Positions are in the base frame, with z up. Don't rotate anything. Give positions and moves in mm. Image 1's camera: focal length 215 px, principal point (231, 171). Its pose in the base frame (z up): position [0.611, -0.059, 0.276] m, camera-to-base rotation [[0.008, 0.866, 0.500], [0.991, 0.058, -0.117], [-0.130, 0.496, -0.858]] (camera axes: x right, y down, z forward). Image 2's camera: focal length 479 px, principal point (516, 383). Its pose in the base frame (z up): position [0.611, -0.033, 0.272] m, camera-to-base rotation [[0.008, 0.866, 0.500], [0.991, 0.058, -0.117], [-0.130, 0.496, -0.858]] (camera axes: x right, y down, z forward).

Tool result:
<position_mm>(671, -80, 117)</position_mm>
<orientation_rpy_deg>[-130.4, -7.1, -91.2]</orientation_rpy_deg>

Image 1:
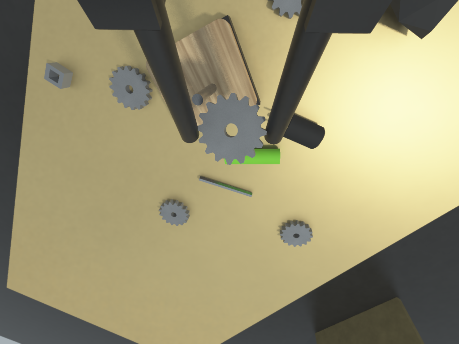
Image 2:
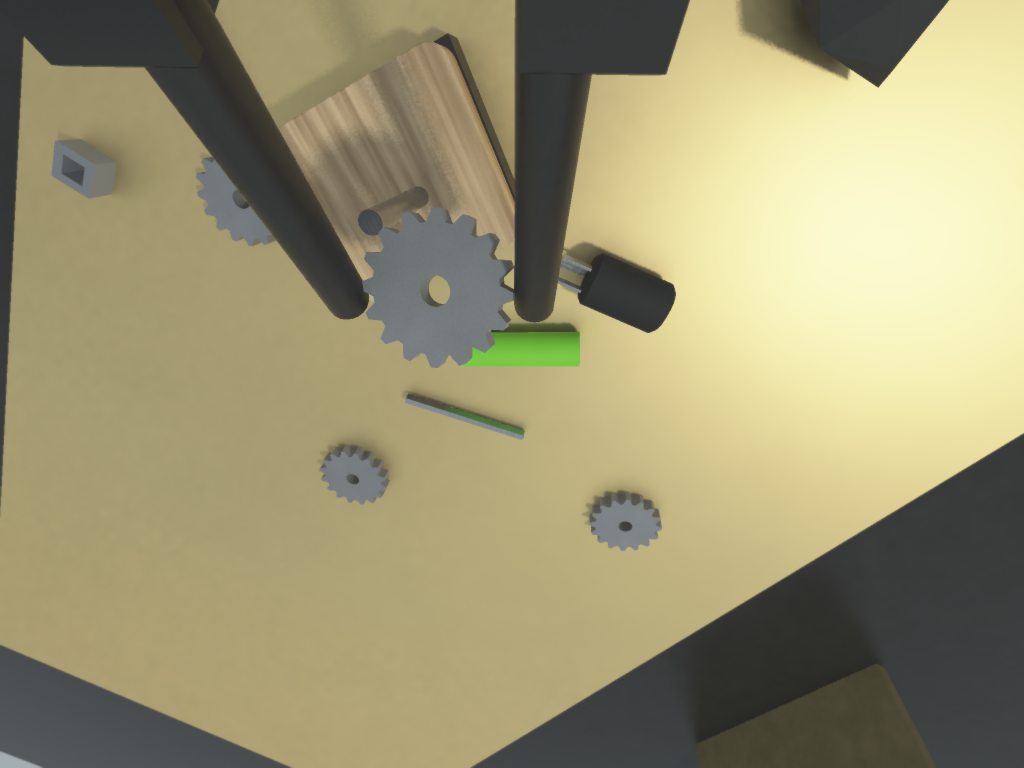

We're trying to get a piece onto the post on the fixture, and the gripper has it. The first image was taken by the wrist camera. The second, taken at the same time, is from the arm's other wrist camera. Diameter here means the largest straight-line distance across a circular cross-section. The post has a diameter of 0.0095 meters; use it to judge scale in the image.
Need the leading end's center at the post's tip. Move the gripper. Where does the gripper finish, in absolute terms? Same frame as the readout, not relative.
(654, -112, 96)
